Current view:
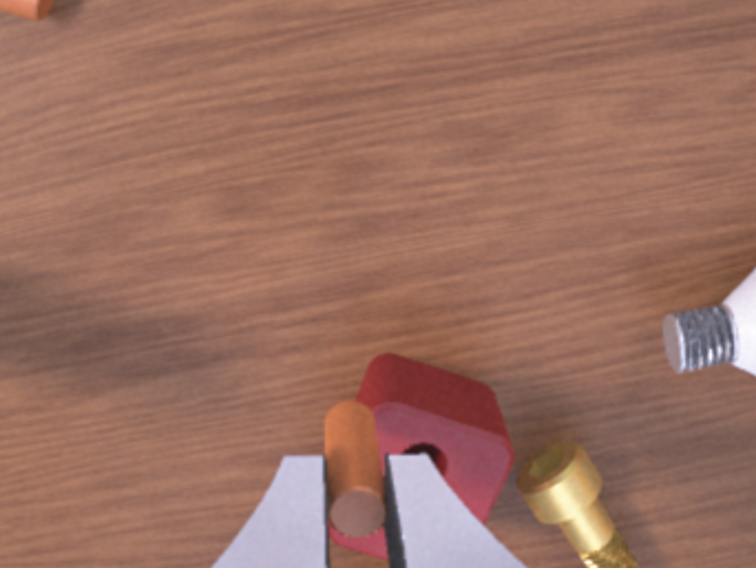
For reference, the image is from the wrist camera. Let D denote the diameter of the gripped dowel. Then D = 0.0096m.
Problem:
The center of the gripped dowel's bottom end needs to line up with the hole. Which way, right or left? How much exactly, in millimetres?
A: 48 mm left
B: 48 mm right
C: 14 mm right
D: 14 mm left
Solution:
C

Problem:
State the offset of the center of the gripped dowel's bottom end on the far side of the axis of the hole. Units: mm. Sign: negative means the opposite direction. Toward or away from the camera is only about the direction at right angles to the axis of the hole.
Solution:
-15

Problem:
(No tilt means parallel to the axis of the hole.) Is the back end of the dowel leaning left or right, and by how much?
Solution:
Right, 4°

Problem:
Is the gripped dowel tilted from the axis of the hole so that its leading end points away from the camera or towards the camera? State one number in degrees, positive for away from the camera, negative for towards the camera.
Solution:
-3

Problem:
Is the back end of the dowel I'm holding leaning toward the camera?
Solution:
No.

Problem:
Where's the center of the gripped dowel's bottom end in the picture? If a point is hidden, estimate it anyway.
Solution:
(349, 422)

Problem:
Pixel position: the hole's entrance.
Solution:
(422, 466)

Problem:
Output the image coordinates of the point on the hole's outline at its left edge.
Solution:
(397, 467)

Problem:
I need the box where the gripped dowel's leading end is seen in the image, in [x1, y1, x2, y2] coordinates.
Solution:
[327, 402, 372, 442]

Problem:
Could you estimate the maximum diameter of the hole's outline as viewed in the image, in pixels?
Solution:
50 px

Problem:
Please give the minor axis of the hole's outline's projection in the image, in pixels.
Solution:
44 px

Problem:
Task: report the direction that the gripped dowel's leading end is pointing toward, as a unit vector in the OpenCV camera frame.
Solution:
[-0.01, -0.36, 0.93]

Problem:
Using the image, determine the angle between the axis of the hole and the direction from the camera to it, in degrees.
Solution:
26°

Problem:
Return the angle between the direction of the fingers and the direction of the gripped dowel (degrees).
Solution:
0°

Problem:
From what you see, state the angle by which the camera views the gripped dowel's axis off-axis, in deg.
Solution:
26°

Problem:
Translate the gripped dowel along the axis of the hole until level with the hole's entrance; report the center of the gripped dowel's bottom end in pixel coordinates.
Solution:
(351, 403)

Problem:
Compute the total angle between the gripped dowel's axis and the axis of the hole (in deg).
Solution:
5°

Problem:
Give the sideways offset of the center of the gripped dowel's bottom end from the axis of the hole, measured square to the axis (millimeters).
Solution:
20 mm
